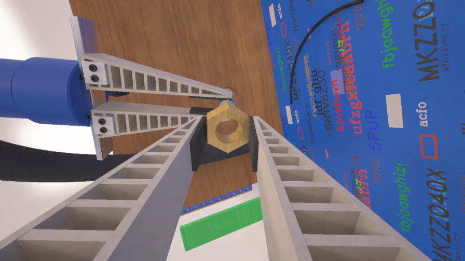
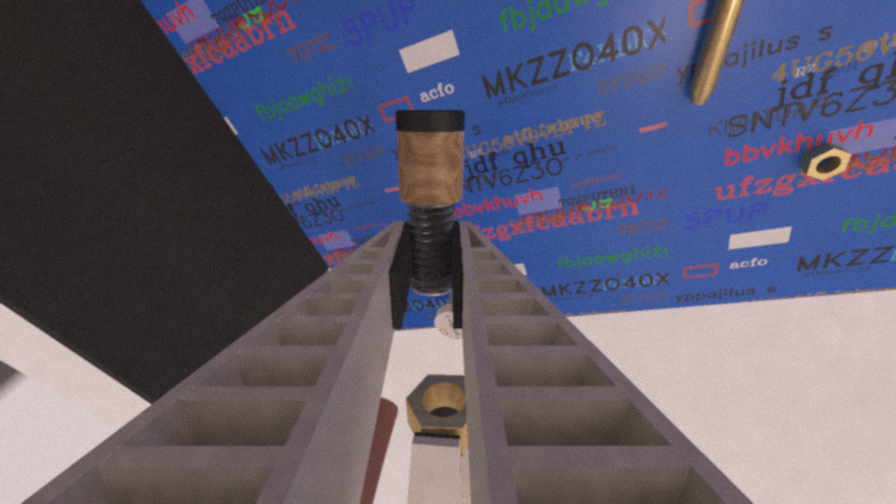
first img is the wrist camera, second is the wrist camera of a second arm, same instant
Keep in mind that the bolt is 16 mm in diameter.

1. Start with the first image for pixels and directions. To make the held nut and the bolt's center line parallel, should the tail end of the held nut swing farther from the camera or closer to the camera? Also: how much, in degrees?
Farther, 1°
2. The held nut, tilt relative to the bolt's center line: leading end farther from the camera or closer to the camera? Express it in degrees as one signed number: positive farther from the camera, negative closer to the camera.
+1
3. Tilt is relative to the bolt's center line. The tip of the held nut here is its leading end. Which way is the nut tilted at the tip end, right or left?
Left
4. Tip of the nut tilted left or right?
Left
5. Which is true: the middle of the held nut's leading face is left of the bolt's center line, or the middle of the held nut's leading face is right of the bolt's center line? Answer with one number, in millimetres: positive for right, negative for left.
-0.9
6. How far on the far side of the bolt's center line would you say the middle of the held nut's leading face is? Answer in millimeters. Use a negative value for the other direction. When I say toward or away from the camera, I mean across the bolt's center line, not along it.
-3.8
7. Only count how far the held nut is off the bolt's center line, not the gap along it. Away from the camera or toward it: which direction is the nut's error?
Toward the camera.
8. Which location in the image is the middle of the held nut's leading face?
(226, 123)
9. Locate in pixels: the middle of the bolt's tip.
(227, 109)
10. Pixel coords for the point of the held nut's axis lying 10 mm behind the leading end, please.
(228, 129)
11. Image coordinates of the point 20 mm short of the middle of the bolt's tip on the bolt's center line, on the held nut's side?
(227, 116)
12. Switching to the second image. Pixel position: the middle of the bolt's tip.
(432, 286)
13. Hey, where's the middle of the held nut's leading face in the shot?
(443, 399)
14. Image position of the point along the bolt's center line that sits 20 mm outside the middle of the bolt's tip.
(433, 336)
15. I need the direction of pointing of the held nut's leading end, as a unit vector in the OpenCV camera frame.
[-0.02, -0.89, -0.45]
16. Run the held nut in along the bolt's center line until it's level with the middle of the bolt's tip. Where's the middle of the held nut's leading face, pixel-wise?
(443, 287)
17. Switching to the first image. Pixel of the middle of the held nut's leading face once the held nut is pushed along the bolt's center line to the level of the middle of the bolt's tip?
(226, 105)
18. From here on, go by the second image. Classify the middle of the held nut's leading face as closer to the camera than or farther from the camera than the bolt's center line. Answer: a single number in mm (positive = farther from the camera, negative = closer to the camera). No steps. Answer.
-1.3
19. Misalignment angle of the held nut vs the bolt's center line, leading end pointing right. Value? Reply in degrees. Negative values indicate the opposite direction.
-1
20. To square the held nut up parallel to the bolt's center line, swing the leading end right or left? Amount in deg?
Right, 1°
